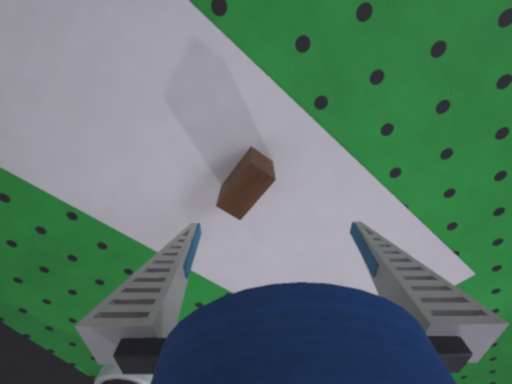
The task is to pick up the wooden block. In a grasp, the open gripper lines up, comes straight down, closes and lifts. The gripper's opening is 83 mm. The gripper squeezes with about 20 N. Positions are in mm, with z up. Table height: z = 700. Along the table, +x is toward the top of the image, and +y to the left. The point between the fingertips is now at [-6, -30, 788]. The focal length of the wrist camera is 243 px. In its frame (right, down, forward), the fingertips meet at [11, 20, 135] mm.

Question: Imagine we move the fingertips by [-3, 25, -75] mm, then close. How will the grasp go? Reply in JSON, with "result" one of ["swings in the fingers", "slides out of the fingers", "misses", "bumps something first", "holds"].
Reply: {"result": "holds"}

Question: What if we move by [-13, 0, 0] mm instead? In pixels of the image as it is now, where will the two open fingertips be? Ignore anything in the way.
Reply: [203, 245] and [346, 244]

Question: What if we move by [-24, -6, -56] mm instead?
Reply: [225, 208] and [328, 207]
